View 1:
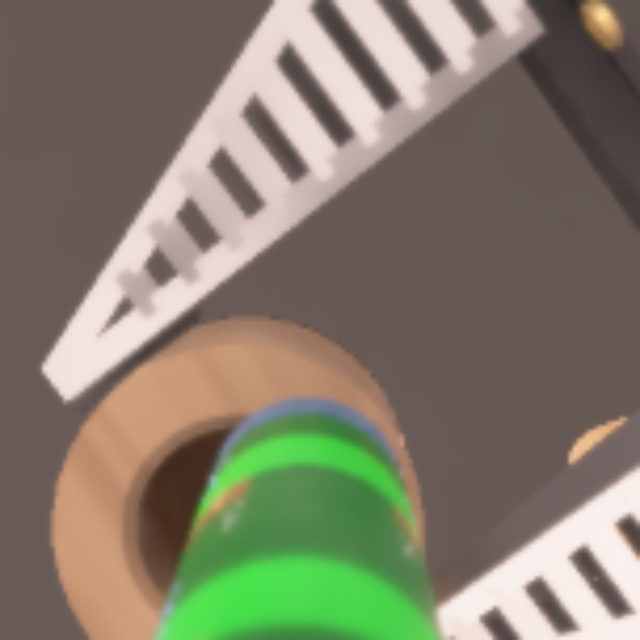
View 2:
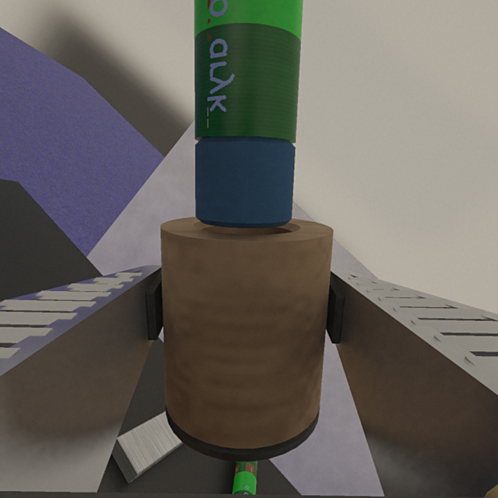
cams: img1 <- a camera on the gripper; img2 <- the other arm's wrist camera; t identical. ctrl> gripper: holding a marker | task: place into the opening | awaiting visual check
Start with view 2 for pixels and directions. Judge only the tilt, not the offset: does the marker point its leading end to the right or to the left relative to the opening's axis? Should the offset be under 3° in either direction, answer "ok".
ok

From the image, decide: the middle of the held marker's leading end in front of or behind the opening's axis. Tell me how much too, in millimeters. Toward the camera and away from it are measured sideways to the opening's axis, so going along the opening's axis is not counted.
8 mm in front
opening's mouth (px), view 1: (237, 532)
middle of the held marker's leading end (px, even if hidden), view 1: (307, 491)
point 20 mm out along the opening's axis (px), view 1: (229, 569)
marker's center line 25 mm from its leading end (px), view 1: (305, 534)
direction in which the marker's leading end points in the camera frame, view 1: [0.01, -0.25, 0.97]
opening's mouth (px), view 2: (247, 225)
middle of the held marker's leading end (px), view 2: (243, 221)
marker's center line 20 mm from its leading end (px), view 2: (246, 110)
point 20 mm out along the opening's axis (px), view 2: (249, 127)
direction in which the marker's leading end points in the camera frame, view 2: [-0.03, 0.98, 0.21]
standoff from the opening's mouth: 2 mm
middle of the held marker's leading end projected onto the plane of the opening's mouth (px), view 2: (243, 231)
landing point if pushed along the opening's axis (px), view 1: (307, 488)

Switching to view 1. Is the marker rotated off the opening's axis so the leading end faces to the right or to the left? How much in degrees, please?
0.1° right
